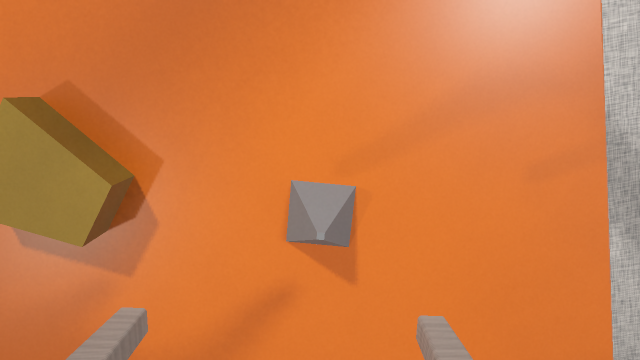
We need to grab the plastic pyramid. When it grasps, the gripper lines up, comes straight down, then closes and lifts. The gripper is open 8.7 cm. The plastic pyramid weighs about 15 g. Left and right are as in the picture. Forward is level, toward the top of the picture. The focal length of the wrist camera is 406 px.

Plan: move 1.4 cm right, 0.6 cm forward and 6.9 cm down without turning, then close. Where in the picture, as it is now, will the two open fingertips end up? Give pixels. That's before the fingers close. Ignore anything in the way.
(233, 232) and (412, 237)

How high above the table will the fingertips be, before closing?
2.8 cm

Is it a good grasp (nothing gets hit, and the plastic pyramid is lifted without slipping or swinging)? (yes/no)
yes

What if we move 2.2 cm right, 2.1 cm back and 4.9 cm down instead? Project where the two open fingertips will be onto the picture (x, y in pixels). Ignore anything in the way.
(245, 303) and (438, 309)

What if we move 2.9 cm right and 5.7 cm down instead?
(261, 252) and (450, 257)
